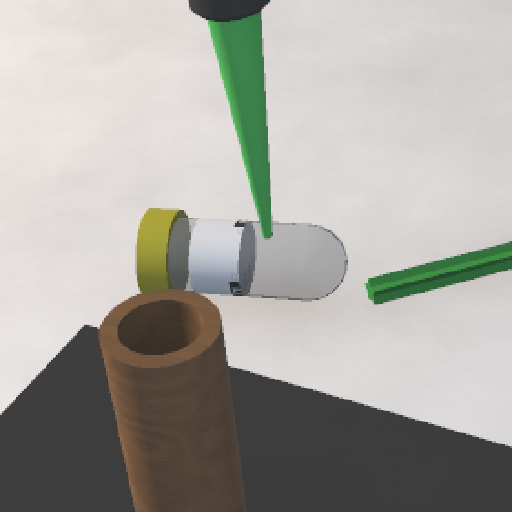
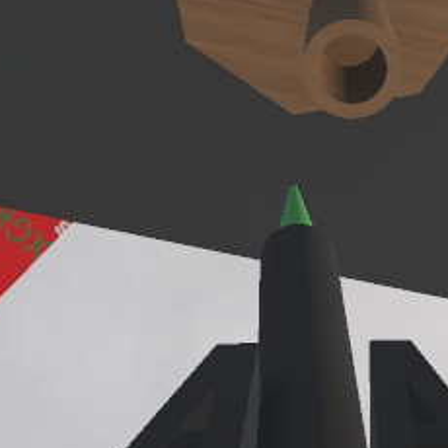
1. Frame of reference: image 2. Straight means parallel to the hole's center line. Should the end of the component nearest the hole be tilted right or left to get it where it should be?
right
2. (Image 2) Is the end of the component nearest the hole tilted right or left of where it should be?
left
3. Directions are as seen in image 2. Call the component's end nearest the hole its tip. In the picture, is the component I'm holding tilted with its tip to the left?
Yes
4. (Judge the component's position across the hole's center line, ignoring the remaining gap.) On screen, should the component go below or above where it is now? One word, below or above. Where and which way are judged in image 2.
above
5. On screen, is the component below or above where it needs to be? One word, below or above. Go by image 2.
below
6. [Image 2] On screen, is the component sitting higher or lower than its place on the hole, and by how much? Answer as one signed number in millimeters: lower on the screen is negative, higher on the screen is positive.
-21 mm
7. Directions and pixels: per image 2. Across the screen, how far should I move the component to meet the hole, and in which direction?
11 mm to the right
